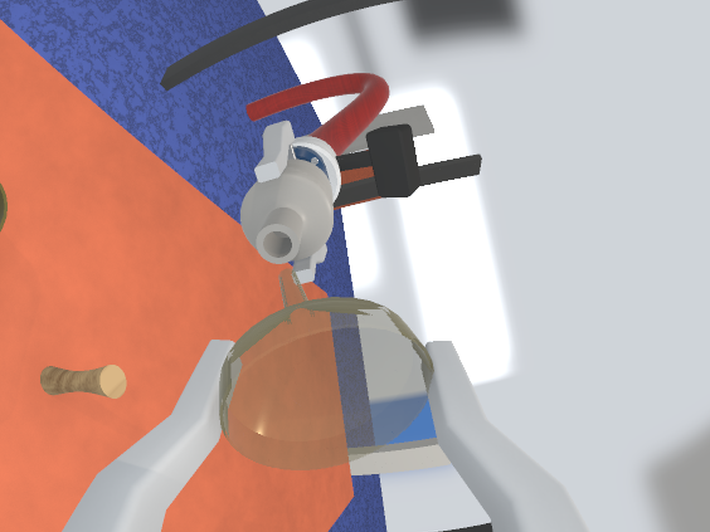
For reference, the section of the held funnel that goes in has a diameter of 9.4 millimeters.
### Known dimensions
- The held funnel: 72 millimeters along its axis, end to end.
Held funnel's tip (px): (287, 276)
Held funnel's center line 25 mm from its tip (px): (297, 308)
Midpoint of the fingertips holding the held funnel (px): (329, 357)
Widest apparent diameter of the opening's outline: 29 px
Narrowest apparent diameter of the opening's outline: 26 px
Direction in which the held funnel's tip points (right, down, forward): [-0.29, -0.45, 0.85]
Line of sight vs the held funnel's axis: 27°
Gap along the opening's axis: 11.1 mm
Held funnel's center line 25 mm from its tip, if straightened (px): (280, 313)
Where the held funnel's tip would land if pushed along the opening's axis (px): (290, 264)
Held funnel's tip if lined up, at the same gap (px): (273, 256)

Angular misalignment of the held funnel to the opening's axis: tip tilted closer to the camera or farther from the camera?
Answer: Farther

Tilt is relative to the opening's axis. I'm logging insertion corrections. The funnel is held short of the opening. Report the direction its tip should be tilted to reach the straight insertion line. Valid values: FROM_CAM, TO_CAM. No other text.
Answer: TO_CAM

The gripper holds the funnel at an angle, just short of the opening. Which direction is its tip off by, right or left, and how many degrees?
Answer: Left, 13 degrees

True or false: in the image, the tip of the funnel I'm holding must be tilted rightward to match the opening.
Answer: True

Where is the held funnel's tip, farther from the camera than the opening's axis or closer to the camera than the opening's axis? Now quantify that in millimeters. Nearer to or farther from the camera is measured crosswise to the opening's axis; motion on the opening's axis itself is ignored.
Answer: 7.6 mm farther

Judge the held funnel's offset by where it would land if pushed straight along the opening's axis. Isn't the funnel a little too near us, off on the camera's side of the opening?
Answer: No
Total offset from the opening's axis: 10.9 mm
